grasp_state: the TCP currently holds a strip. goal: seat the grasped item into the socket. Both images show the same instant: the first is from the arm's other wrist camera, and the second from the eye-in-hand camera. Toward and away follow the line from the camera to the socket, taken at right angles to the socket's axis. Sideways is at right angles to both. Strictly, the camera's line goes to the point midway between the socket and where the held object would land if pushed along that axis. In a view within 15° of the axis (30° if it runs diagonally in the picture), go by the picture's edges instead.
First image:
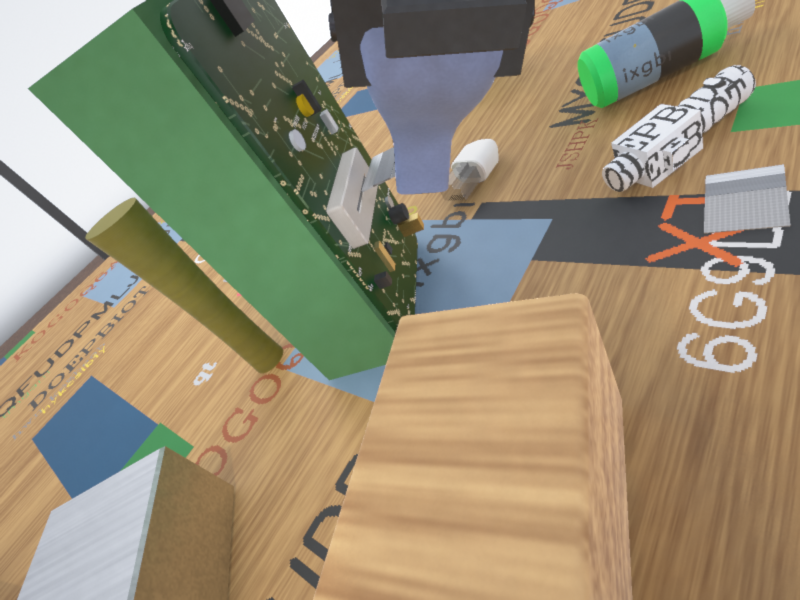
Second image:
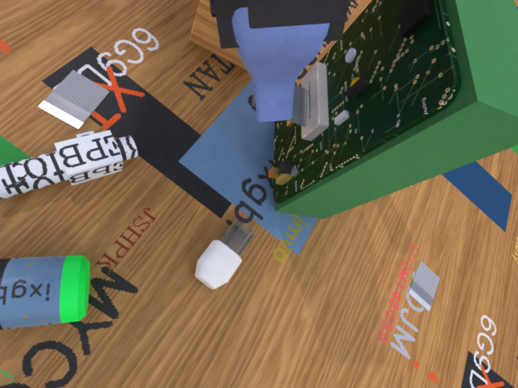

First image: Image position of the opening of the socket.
(362, 192)
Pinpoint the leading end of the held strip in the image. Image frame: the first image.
(367, 174)
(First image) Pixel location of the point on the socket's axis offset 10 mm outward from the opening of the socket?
(391, 179)
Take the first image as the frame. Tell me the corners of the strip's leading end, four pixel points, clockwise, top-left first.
(372, 157), (373, 159), (362, 191), (361, 190)
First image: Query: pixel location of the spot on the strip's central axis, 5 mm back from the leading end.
(381, 167)
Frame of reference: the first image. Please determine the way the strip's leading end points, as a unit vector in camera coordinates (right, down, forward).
[-0.85, 0.27, 0.45]
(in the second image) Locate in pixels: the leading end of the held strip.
(307, 108)
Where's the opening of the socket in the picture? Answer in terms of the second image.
(309, 100)
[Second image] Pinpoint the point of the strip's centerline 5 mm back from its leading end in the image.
(297, 104)
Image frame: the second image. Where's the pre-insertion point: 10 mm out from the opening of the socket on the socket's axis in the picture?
(289, 94)
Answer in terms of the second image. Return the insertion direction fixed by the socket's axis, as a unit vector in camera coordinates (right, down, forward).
[0.92, 0.16, 0.36]
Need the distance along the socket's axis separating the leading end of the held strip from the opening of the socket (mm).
2.3 mm
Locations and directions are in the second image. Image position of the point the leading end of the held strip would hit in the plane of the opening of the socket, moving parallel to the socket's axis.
(311, 109)
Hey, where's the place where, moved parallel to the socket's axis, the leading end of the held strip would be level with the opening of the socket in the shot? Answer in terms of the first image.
(361, 177)
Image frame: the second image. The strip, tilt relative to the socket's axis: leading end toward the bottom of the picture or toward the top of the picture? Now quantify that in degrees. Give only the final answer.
down, 6 deg
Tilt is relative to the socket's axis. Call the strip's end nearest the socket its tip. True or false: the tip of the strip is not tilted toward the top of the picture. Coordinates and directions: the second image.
True
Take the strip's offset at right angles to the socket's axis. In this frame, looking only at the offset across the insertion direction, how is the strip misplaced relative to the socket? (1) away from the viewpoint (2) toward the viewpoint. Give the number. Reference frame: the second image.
2
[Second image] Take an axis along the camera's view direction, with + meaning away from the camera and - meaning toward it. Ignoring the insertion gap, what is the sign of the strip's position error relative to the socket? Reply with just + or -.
-
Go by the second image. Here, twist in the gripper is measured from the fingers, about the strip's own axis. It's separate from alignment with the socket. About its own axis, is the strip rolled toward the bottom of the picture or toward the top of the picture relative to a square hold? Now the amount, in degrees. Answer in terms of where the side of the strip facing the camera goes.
down, 15 deg
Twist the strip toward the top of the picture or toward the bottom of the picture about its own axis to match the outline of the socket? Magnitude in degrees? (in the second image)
up, 1 deg
